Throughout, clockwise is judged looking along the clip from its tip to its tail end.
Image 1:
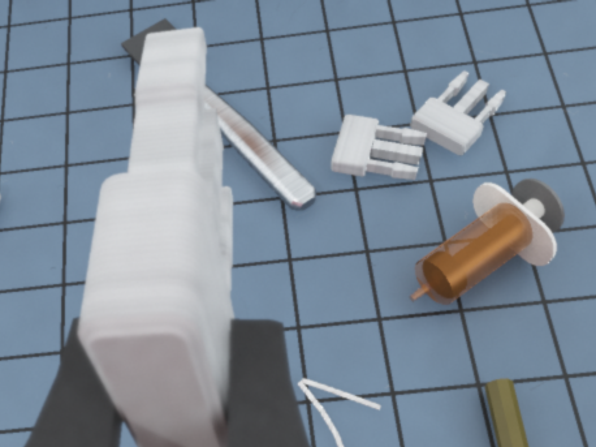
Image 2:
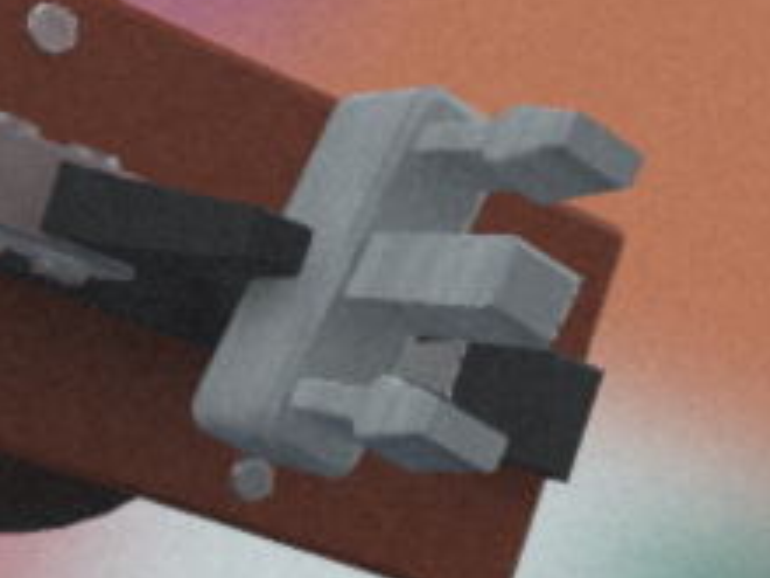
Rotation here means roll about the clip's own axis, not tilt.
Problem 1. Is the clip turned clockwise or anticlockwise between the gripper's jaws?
clockwise
